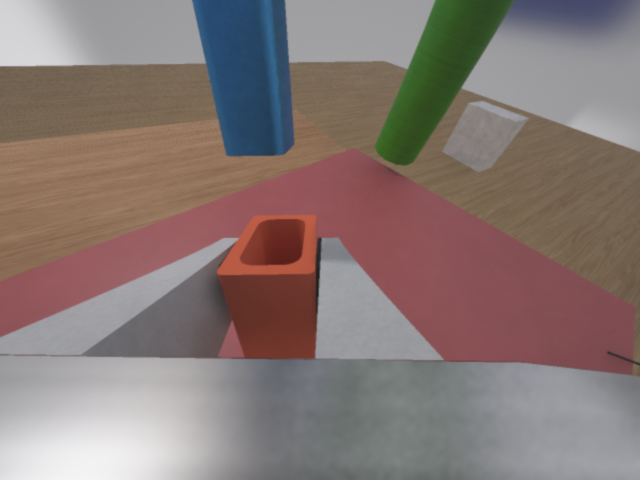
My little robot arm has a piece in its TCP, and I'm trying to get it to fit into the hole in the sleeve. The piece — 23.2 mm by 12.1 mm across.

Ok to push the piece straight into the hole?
Yes. It's lined up and straight, so guide it straight in.
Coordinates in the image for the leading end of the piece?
(266, 148)
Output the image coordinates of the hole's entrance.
(277, 237)
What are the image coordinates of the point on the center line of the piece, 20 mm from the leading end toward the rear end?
(251, 38)
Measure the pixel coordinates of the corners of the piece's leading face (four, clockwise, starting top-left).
(222, 156), (253, 143), (295, 143), (284, 155)
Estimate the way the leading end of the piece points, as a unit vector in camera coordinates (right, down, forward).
[0.01, 0.87, 0.50]
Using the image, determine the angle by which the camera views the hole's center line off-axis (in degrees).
61°
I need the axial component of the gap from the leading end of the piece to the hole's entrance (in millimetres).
25.0 mm
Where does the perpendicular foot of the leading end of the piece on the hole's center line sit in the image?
(265, 148)
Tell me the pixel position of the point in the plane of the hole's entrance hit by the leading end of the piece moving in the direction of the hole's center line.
(277, 238)
